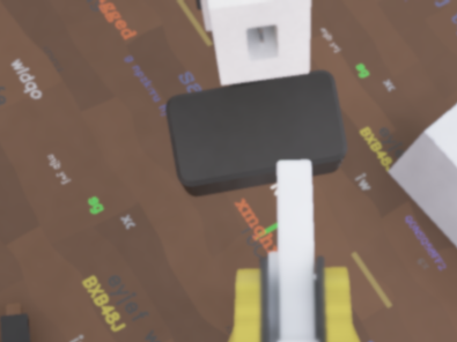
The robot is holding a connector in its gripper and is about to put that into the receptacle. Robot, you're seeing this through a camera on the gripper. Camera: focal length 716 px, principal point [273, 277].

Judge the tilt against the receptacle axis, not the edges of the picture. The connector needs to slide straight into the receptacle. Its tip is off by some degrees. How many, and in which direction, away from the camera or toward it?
2.0 degrees, toward the camera.
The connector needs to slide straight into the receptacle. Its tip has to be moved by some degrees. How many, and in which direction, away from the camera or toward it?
2.0 degrees, away from the camera.
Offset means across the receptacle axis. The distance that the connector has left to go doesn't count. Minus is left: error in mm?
1 mm
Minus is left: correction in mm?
-1 mm
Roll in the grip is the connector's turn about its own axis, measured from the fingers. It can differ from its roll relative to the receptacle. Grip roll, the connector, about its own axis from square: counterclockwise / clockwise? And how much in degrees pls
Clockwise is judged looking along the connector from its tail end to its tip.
0.0 degrees
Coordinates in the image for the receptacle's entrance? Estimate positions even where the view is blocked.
[262, 43]
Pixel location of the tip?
[294, 172]
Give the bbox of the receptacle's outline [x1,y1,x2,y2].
[245, 23, 279, 61]
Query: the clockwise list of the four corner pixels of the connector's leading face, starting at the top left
[277, 159], [310, 159], [309, 183], [278, 184]
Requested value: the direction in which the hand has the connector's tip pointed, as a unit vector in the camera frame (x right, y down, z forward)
[-0.01, -0.94, 0.33]
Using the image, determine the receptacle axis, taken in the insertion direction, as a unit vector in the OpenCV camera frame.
[-0.14, -0.92, 0.37]
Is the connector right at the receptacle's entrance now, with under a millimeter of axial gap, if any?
no
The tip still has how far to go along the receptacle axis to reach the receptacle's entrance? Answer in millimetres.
26 mm
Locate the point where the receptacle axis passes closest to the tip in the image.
[285, 174]
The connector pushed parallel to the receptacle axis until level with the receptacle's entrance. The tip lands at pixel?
[270, 40]
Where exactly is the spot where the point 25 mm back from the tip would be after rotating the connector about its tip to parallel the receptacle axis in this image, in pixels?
[320, 325]
